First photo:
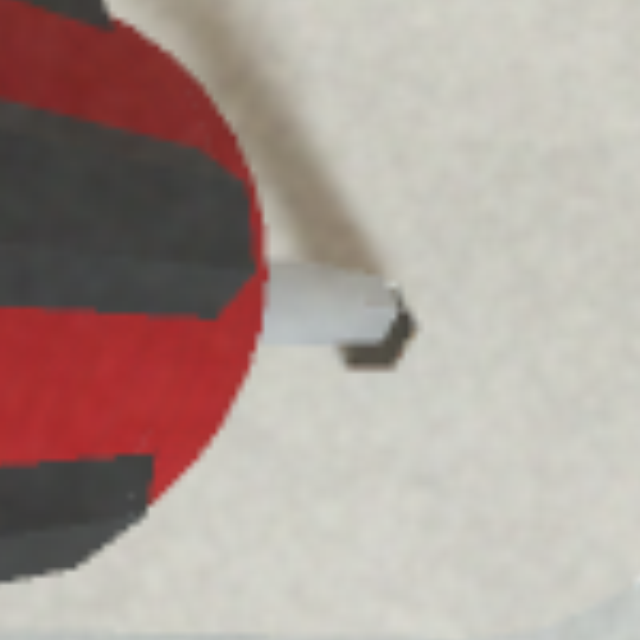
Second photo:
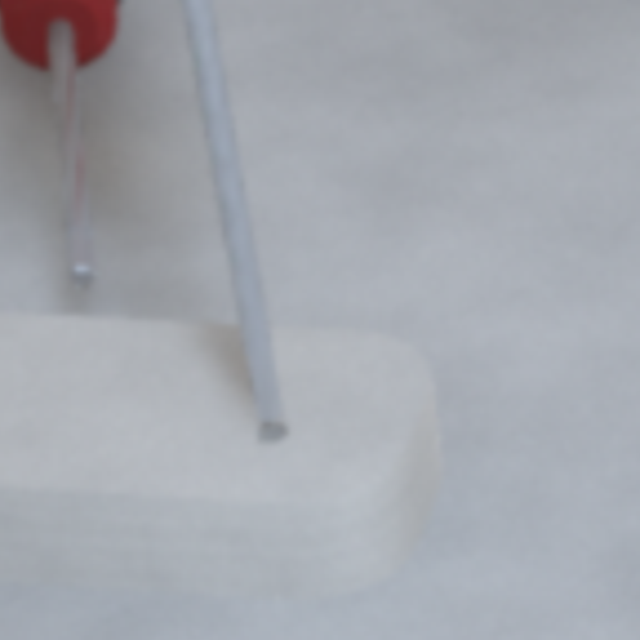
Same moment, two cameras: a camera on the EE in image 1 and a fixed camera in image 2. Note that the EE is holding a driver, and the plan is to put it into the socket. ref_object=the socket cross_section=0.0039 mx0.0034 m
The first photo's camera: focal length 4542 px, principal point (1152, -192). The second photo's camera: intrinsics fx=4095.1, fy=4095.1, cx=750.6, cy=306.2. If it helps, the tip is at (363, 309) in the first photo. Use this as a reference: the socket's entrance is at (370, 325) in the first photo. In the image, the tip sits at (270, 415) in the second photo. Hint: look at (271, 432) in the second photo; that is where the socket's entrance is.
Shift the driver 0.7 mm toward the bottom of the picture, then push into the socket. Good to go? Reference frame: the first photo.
Yes. It's already straight, so go ahead.
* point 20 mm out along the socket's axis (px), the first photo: (301, 318)
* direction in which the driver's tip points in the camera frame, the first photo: [-0.01, 0.12, 0.99]
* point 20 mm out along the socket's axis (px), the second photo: (250, 292)
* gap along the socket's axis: 1.9 mm
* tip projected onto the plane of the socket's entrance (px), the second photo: (272, 428)
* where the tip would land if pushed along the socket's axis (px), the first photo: (369, 309)
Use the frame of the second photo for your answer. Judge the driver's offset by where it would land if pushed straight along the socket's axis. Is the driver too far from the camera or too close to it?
Too far from the camera, by 0.7 mm.
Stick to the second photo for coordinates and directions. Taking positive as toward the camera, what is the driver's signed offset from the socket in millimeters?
-0.7 mm
